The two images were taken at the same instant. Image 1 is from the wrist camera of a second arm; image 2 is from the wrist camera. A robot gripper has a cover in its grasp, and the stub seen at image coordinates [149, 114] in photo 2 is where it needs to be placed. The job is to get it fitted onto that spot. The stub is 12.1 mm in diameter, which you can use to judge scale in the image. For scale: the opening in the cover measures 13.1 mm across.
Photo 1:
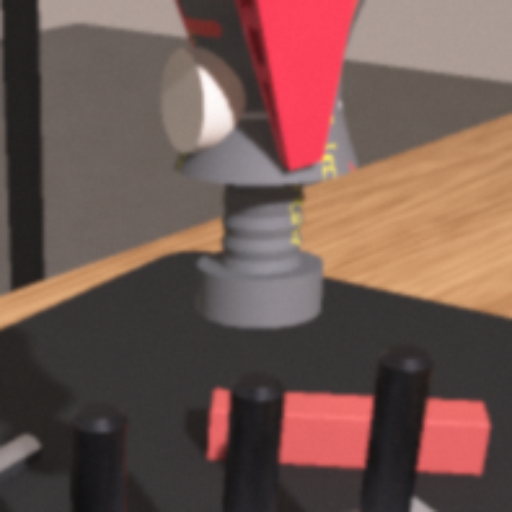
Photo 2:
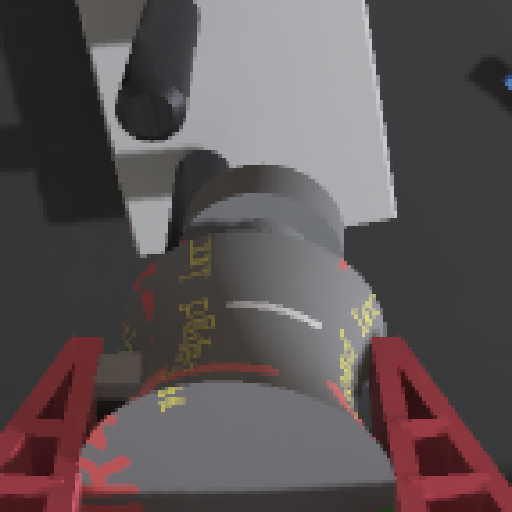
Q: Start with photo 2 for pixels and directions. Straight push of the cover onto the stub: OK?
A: No. Tilt the cover's tail end 3° right, pivoting on its leading end. Move the cover 19.4 mm left and 6.7 mm closer to the camera. Then slide it straight on.
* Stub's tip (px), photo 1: [258, 380]
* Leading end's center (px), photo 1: [258, 309]
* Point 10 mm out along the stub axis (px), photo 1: [261, 336]
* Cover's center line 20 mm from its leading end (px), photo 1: [262, 205]
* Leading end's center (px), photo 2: [263, 231]
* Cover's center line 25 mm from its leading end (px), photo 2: [253, 328]
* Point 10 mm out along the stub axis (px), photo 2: [143, 140]
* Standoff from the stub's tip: 23.7 mm
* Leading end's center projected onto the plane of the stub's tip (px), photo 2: [262, 160]
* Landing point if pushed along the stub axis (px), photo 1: [250, 421]
